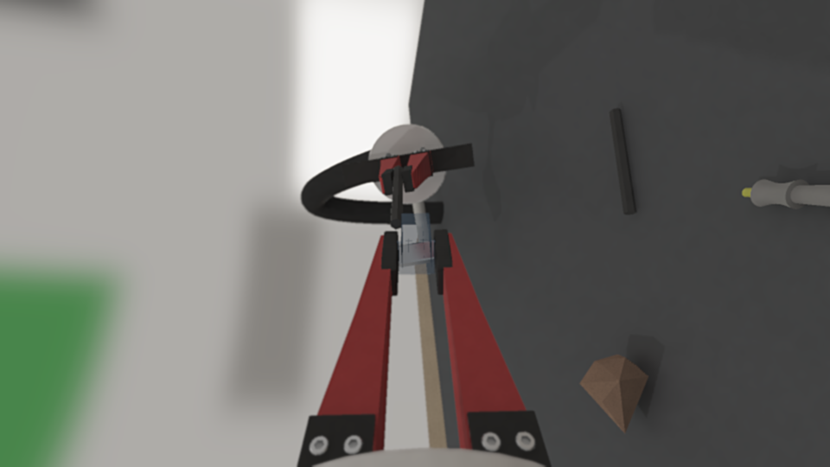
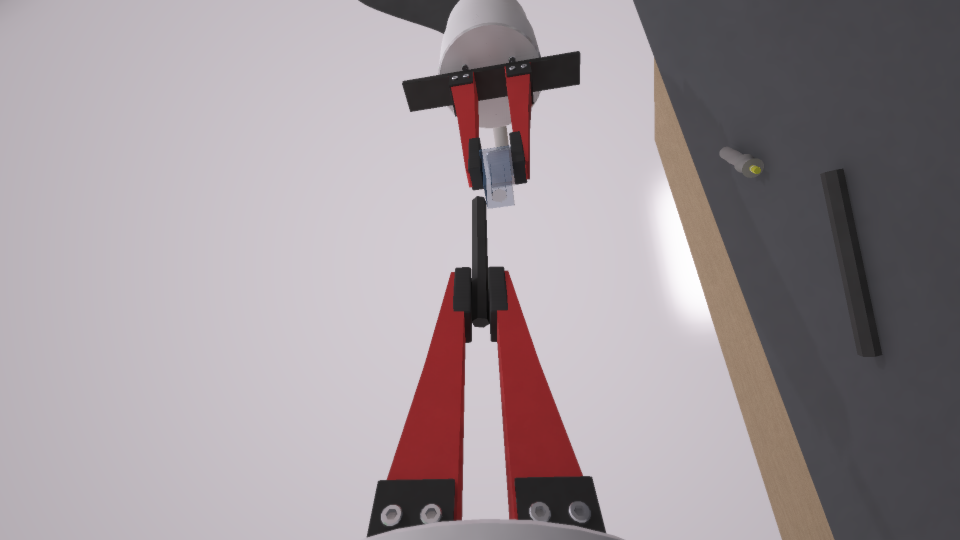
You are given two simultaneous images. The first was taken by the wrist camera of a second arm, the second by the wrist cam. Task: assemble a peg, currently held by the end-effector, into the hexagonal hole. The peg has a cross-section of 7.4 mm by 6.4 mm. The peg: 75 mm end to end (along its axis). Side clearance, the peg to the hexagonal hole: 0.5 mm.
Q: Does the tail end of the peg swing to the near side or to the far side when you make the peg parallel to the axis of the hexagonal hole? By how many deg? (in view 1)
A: far side, 1.1 deg

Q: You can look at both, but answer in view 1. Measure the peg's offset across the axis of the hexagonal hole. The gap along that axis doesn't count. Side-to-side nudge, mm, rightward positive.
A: 10.5 mm

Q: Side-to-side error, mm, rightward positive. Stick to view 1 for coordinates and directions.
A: -10.5 mm

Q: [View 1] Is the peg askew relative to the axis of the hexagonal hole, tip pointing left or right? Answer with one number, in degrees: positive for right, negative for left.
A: +0.7
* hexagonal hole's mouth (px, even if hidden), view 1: (415, 225)
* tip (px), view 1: (396, 224)
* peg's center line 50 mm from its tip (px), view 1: (397, 184)
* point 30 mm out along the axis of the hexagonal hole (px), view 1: (414, 200)
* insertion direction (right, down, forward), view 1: [0.00, 0.52, -0.86]
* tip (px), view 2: (479, 201)
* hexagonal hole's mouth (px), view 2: (499, 195)
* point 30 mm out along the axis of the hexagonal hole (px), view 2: (502, 235)
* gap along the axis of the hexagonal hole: 1.8 mm
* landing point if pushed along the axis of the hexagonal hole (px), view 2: (479, 198)
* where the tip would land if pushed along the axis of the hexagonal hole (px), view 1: (396, 225)
